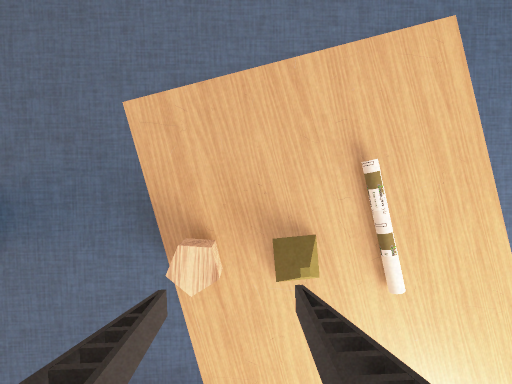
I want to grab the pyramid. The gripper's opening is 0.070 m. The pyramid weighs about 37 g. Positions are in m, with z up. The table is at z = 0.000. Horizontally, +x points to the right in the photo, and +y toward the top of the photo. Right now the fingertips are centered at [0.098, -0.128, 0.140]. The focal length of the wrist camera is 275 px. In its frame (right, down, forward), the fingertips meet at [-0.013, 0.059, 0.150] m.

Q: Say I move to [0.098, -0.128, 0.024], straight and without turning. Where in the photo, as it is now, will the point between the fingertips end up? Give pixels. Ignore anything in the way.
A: [238, 249]

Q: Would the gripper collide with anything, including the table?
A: Yes

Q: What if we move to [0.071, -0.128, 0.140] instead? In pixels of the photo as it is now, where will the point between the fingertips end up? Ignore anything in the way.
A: [182, 301]

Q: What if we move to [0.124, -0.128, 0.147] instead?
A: [280, 304]

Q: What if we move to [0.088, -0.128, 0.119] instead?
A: [217, 286]

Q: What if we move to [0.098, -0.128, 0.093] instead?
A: [235, 272]
